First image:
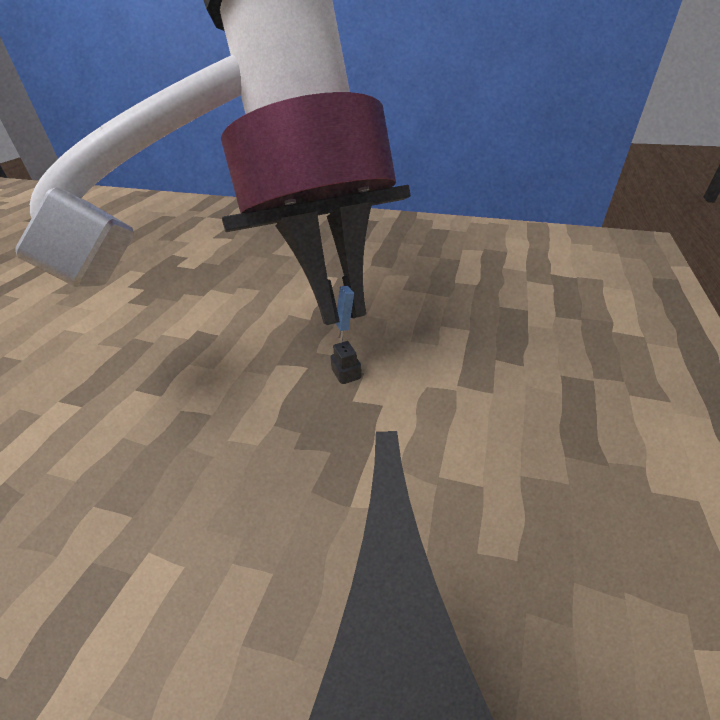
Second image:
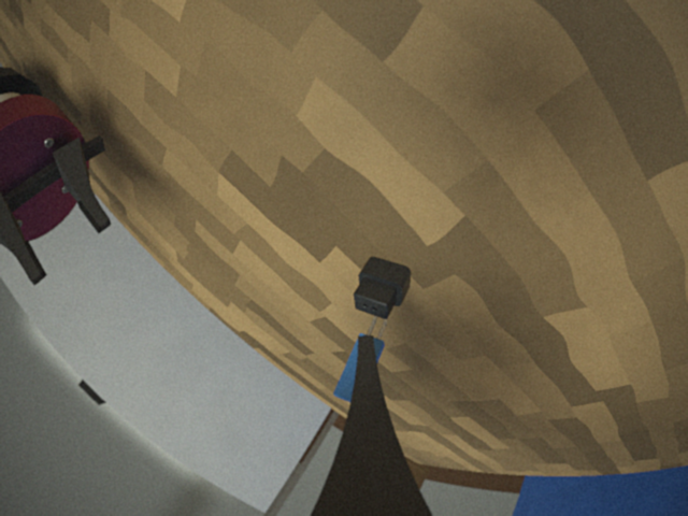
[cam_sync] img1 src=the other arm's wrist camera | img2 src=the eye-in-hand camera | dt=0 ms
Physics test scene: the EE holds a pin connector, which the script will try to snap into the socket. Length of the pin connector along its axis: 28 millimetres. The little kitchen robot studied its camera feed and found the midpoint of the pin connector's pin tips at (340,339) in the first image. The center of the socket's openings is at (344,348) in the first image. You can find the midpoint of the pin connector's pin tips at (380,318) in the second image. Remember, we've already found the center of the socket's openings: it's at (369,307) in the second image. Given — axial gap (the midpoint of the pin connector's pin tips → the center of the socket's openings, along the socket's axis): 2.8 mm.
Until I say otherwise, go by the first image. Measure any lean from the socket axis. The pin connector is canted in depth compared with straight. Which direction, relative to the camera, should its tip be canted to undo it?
Away from the camera
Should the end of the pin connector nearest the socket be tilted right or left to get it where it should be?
right
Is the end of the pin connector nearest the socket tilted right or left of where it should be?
left
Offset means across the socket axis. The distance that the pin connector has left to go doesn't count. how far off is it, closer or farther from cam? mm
farther, 4.9 mm
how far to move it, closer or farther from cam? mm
closer, 4.9 mm
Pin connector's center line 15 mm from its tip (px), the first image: (343,313)
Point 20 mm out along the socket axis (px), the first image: (342,316)
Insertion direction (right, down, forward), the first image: [0.03, 0.76, 0.65]
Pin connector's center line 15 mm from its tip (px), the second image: (363,361)
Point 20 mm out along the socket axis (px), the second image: (341,356)
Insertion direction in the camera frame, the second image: [0.47, -0.66, 0.59]
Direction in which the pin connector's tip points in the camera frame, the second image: [0.39, -0.80, 0.44]
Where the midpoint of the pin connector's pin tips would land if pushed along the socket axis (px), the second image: (384,312)
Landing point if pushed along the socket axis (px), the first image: (340,343)
